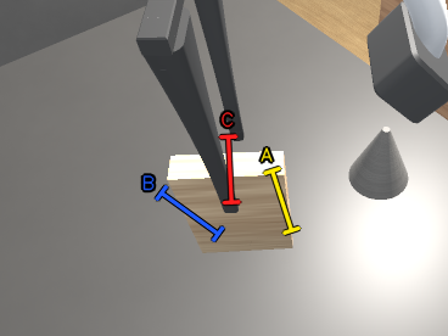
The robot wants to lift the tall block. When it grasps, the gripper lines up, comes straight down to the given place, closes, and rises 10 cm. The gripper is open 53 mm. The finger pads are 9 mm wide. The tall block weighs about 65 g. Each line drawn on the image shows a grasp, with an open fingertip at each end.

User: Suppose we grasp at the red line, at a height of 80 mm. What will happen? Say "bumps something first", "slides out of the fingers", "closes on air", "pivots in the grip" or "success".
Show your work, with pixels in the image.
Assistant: Open fingertips: (228, 136) and (231, 202)
Way in: clear.
The fingers overlap it by 6 mm from their tips.
Width at the pads: 18 mm
Once gripped, the pads press on it about 5° from head-on.
Weight: about 65 g
Center of mass: (238, 207), 1 mm horizontally from the middle of where it's gripped
The pads can hold that.
Answer: success
